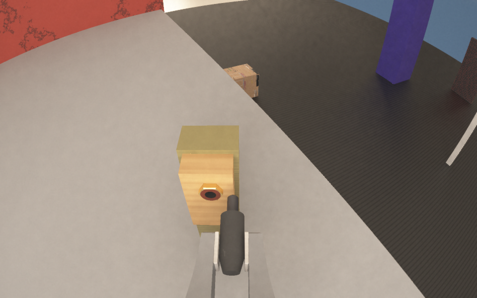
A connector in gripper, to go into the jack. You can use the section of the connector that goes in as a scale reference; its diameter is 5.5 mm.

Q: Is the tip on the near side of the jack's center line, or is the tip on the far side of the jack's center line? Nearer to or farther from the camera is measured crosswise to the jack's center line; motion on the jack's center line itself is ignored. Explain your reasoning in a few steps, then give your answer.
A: Tip at (232, 196), jack at (210, 194)
Gap along the axis ≈ 6.0 mm
Pushed straight in, it lands at (233, 187)
Its miss has a component of 9.1 px to the near side
Scale that way ≈ 1.12 px/mm
Offset = 9.1 / 1.12 = 8.1 mm
=> Near side
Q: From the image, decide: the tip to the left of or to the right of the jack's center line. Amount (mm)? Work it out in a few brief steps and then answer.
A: Tip at (232, 196), jack at (210, 194)
Gap along the axis ≈ 6.0 mm
Pushed straight in, it lands at (233, 187)
Its miss has a component of 22.2 px right
Scale that way ≈ 1.94 px/mm
Offset = 22.2 / 1.94 = 11.4 mm
=> Right, 11.4 mm
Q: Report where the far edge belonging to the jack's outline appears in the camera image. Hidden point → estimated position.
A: (210, 198)
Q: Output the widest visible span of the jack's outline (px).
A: 12 px
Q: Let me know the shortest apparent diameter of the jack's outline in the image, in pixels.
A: 6 px
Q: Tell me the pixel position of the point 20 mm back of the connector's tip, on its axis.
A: (232, 233)
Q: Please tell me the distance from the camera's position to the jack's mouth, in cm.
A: 13.8 cm
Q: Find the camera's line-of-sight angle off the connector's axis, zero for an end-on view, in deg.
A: 56 degrees
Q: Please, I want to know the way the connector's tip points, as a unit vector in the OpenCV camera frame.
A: [0.00, -0.69, 0.72]
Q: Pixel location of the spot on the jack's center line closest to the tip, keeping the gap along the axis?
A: (209, 204)
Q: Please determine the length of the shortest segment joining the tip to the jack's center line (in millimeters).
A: 14.0 mm
